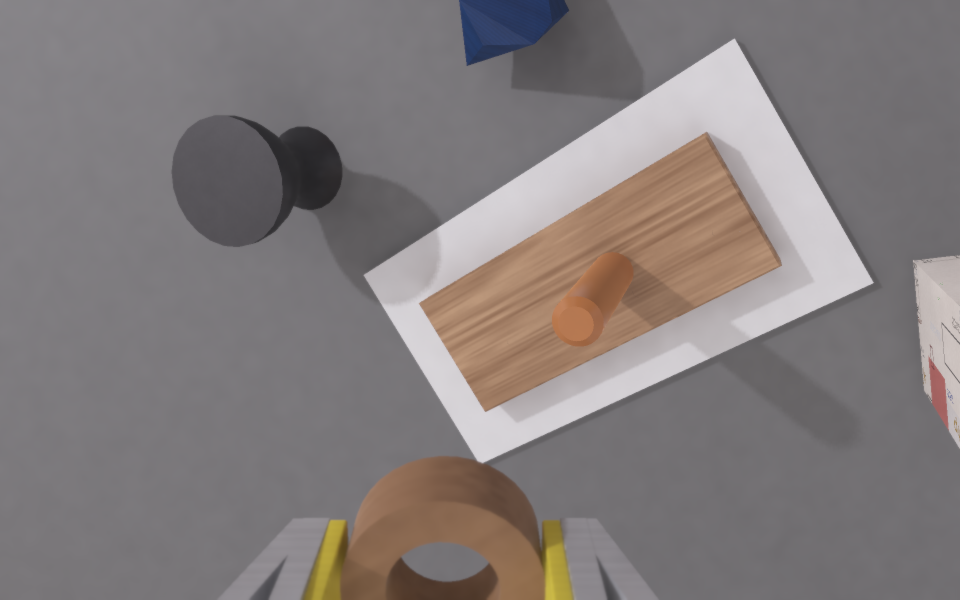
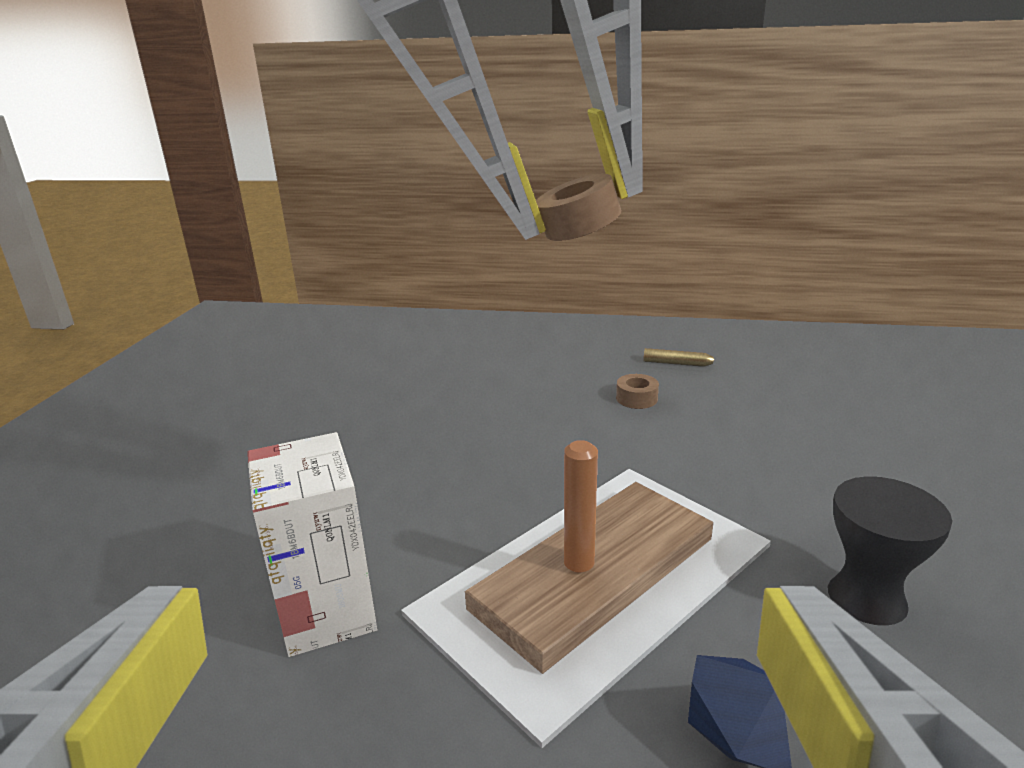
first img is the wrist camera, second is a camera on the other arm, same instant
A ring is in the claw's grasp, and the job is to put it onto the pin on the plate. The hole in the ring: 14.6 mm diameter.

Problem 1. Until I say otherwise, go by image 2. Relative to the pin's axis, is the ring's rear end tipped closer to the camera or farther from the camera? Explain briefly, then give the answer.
If it were straight, the ring would be seen about 76° from end-on
It's seen about 73° from end-on
Its rear end leans 76 - 73 = 3° closer to the camera, so its leading end points farther from the camera
Answer: closer

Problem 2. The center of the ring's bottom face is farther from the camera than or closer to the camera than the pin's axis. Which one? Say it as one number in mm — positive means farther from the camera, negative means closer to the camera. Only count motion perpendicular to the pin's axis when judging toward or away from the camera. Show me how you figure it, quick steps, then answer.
Image 2: leading end at [583, 223], pin at [581, 446]
Image 1: leading end at [446, 537], pin at [575, 324]
Let g be the gap along the axis, d the offset away from image 2's camera, and s the offset to the right in image 2
s ≈ -0.5 mm
In image 2 it looks 73.4 mm out along the axis: 0.85 g + 0.53 d = 73.4
In image 1 it looks 35.1 mm out along the axis: 0.35 g + 0.9 d + 0.27 s = 35.1
Solving: g = 81.8 mm, d = 7.4 mm
Answer: +7.4

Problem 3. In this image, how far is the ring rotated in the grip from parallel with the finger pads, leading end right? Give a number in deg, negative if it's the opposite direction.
0
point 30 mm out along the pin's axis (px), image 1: [545, 366]
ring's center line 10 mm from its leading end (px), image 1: [443, 583]
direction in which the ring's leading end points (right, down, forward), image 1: [0.00, -0.29, 0.96]
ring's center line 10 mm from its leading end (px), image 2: [574, 195]
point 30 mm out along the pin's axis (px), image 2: [582, 374]
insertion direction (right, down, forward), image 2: [0.03, 0.89, 0.45]
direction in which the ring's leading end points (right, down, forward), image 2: [0.34, 0.82, 0.45]
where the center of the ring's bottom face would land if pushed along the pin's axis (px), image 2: [579, 435]
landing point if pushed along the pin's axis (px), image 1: [568, 353]

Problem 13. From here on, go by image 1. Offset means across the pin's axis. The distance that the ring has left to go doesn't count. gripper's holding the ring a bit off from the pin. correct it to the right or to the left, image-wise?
to the right

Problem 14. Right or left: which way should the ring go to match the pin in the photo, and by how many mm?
Right, 1.4 mm
